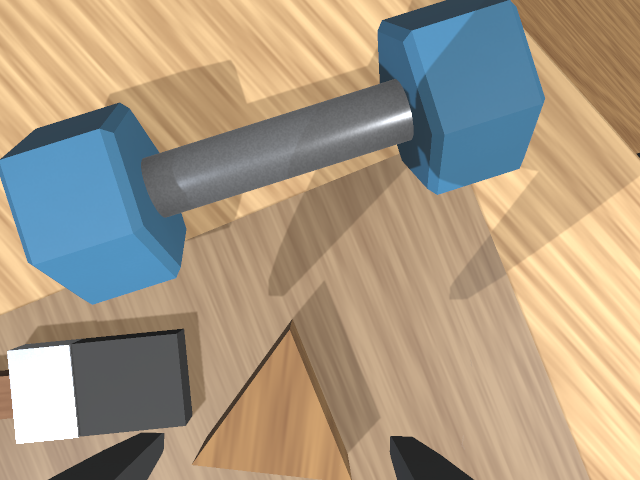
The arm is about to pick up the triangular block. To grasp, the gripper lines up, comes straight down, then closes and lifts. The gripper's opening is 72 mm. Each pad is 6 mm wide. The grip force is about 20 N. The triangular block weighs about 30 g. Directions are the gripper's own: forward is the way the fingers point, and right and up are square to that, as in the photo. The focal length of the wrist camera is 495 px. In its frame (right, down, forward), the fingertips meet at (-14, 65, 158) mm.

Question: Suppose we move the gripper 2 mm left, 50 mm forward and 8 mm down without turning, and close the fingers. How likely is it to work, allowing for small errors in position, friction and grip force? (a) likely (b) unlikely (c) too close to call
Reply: c

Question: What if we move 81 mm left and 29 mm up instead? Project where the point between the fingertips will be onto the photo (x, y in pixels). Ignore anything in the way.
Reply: (22, 347)
